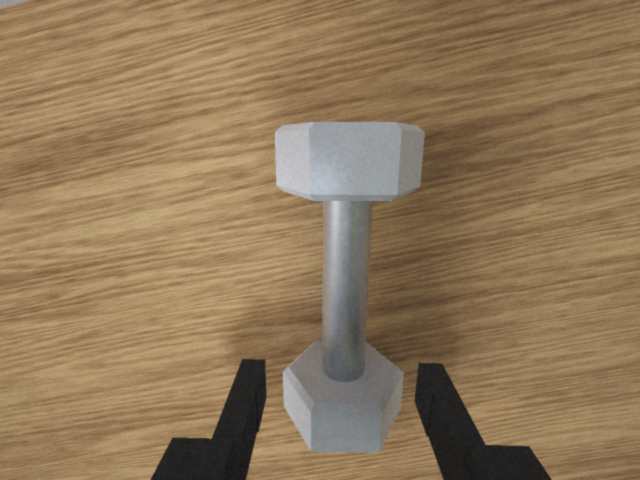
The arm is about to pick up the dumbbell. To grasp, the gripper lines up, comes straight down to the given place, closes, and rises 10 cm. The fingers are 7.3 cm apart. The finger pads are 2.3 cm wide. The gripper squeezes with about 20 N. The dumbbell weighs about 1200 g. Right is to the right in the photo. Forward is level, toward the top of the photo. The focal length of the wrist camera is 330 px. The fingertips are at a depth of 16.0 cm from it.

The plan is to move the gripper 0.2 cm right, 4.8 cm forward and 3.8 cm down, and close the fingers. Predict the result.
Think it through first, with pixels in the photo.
Open fingertips: (277, 259) and (408, 261)
Their height above the table: 1.7 cm
Way in: clear.
The fingers overlap it by 2.5 cm from their tips.
Width at the pads: 2.3 cm
Once gripped, the pads press on it head-on.
Weight: about 1200 g
Center of mass: (345, 286), 1.0 cm horizontally from the middle of where it's gripped
The pads can hold that.
Answer: It's held firmly, and lifts cleanly.

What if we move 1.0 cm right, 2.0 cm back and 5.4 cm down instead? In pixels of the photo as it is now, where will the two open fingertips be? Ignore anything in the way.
(296, 348) and (407, 350)

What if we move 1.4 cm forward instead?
(264, 354) and (418, 357)

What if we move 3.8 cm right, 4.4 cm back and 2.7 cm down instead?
(340, 409) and (462, 412)

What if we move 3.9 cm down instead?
(276, 334) and (399, 337)

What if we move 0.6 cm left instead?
(254, 378) and (404, 381)

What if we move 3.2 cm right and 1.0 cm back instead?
(332, 396) and (480, 399)
